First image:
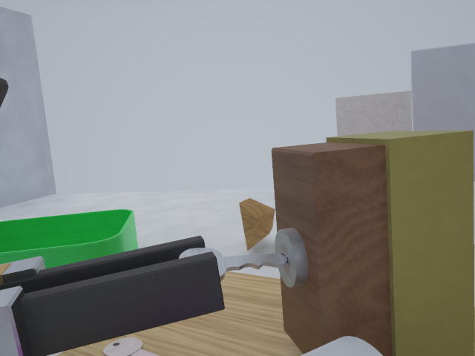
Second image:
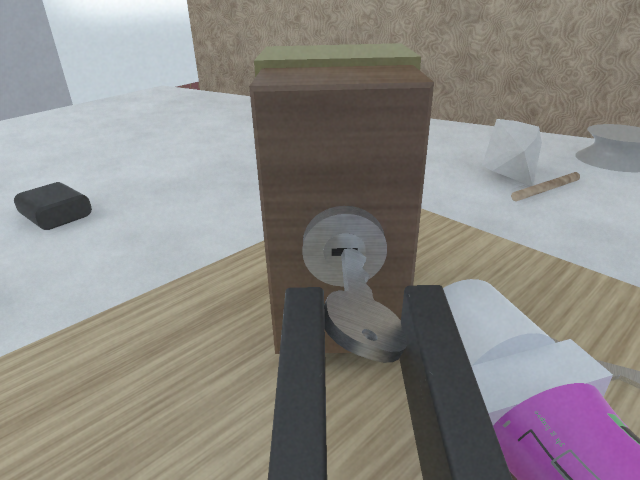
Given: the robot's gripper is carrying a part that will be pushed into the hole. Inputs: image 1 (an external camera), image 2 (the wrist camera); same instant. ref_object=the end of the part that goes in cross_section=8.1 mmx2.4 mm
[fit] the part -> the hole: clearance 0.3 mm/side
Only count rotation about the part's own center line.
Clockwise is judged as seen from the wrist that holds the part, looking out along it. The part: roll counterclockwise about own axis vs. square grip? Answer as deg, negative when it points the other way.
-24

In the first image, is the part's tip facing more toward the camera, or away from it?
away
